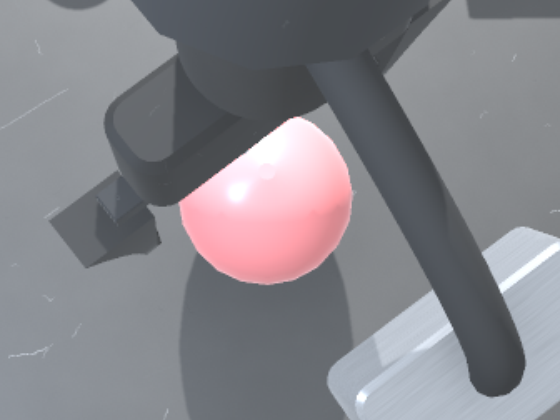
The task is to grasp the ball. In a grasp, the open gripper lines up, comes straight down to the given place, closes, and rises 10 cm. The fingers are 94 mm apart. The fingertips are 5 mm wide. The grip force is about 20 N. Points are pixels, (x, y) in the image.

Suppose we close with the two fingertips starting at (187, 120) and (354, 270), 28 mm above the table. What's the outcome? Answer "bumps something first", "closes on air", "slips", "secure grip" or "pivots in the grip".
secure grip
